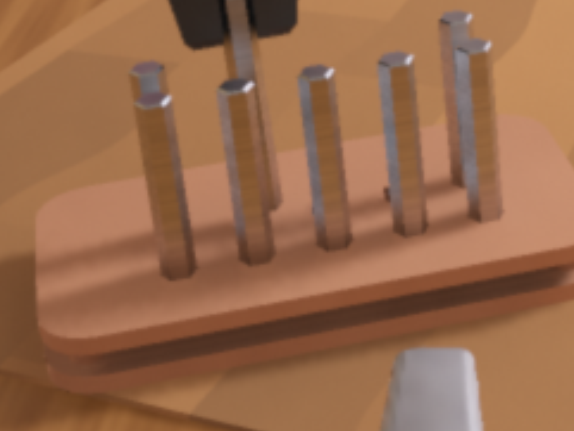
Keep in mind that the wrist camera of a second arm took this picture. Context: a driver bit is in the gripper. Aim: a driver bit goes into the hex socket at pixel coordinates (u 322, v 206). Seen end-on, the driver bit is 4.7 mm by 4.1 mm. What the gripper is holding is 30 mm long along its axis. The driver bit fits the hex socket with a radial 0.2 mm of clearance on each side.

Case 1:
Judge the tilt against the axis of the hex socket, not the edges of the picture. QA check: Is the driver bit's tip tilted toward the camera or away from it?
The tip is tilted 7° toward the camera.
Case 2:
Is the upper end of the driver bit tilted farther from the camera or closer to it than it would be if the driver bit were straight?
farther
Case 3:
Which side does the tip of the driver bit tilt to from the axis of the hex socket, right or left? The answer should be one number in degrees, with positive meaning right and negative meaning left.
1
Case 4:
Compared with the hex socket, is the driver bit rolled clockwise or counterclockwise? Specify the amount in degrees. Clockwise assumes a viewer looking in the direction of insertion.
Hard to tell from this view: probably between 7° clockwise and 25° counterclockwise. A closer look or another angle would help.
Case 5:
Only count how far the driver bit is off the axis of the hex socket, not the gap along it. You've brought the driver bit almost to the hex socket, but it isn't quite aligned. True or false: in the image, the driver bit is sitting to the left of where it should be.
True
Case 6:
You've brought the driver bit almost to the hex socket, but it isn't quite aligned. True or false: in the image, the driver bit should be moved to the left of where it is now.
False
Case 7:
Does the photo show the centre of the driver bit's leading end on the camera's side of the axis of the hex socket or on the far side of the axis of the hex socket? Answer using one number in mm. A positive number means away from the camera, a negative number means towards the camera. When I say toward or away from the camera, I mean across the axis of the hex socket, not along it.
-1
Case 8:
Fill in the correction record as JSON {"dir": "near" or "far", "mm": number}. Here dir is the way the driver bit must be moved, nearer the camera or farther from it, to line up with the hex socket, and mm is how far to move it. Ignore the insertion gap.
{"dir": "far", "mm": 1}
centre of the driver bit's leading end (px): [266, 207]
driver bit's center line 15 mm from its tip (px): [250, 102]
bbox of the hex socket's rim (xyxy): [305, 197, 340, 215]
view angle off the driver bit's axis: 68°
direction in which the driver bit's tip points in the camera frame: [0.12, 0.96, 0.25]
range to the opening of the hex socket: 22.6 cm
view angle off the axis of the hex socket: 60°
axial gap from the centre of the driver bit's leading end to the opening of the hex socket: 2 mm
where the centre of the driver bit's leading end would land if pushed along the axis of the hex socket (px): [267, 219]
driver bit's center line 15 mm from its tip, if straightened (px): [253, 107]
